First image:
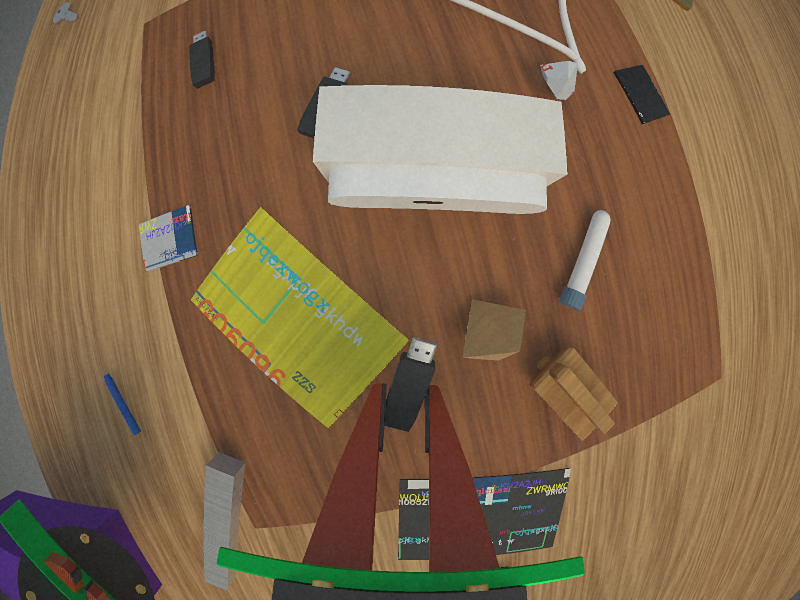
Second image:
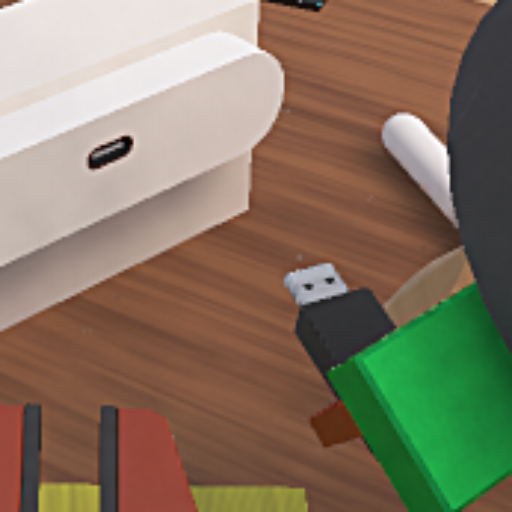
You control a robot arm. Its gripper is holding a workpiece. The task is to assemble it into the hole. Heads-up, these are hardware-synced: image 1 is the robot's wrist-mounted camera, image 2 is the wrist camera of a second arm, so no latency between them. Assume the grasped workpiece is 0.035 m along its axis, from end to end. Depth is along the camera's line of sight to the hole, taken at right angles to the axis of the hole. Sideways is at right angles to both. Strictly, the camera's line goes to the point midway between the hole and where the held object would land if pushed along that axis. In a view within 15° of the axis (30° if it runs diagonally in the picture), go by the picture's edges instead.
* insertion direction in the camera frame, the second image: [-0.63, -0.33, 0.70]
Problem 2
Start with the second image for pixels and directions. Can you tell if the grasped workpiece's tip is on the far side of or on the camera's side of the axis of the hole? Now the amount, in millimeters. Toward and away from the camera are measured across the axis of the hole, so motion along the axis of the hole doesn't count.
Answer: camera's side, 0.4 mm
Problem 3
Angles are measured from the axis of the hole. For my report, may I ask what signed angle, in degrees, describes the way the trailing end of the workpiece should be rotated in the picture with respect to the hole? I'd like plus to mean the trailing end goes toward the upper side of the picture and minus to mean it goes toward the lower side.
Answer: +21°
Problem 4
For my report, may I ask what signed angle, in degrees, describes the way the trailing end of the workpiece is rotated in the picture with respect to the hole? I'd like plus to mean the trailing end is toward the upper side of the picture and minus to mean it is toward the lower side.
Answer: -21°
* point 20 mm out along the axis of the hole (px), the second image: (192, 204)
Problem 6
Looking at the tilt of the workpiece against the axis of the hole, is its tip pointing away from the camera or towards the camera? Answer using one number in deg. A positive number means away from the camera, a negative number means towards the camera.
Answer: 1
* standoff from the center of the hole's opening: 44.6 mm
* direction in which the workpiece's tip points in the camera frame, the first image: [0.28, -0.92, -0.29]
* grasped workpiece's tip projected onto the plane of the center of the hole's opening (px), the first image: (428, 201)
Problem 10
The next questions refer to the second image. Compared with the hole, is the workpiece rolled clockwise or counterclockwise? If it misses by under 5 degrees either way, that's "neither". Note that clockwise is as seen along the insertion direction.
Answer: neither
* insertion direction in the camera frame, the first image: [0.02, -1.00, -0.04]
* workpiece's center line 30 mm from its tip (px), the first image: (399, 413)
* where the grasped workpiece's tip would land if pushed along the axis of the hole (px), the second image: (110, 148)
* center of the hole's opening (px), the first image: (428, 202)
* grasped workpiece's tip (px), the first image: (425, 341)
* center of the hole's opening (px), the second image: (110, 152)
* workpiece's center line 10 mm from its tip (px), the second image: (340, 323)
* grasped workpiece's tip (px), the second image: (306, 272)
